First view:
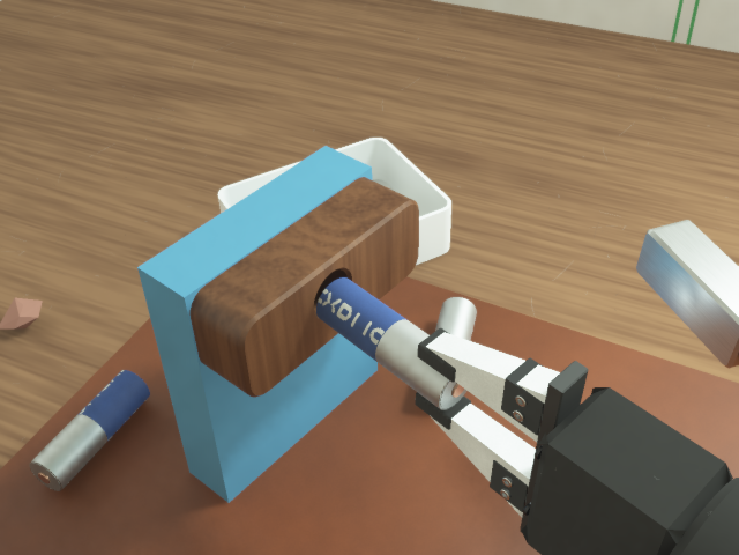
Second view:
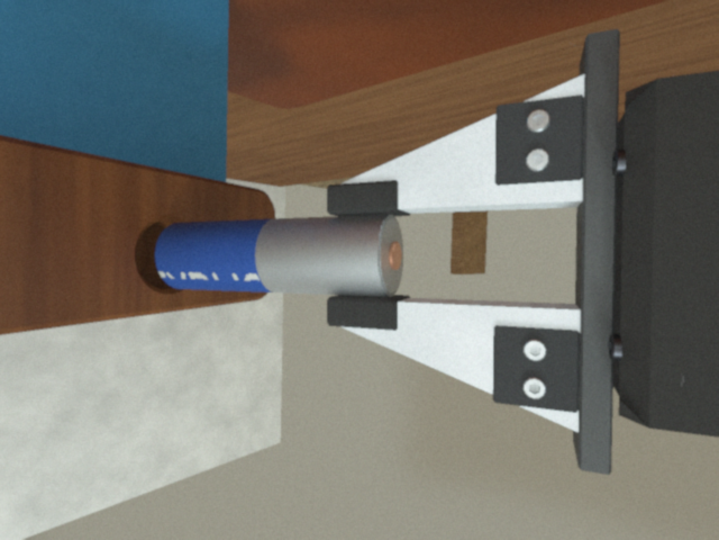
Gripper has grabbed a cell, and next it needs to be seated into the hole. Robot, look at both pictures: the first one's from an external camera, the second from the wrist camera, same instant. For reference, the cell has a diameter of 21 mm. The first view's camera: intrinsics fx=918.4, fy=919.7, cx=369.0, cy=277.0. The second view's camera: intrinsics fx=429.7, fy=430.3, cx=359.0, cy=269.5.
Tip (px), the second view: (181, 255)
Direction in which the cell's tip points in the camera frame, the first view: [-0.70, -0.48, 0.53]
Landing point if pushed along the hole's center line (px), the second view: (176, 255)
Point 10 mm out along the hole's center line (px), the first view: (350, 304)
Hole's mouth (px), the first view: (333, 294)
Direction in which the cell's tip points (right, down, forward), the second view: [-0.93, -0.01, 0.38]
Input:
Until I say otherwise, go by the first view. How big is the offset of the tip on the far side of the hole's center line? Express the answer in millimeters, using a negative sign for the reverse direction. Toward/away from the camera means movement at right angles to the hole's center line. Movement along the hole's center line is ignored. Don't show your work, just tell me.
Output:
-1
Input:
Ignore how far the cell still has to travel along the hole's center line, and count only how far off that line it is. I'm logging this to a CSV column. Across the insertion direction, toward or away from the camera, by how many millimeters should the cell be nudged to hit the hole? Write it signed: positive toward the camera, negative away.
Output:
-1
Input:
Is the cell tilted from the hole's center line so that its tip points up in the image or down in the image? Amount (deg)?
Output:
5 deg up
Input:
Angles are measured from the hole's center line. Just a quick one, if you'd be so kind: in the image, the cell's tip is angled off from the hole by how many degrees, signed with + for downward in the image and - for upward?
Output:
-5°
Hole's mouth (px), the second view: (170, 255)
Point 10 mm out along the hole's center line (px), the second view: (193, 256)
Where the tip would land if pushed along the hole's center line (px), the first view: (330, 296)
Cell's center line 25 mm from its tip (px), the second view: (246, 255)
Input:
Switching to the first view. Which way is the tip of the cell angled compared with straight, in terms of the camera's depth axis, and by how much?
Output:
Away from the camera, 2°
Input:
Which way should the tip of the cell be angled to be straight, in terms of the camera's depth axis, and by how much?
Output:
Toward the camera, 2°
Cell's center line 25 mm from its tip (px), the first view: (375, 328)
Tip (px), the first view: (333, 298)
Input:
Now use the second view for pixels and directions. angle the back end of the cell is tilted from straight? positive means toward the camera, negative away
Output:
-5°
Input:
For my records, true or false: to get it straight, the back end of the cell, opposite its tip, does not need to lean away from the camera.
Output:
True
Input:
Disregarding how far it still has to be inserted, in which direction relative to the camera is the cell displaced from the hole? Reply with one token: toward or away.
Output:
away
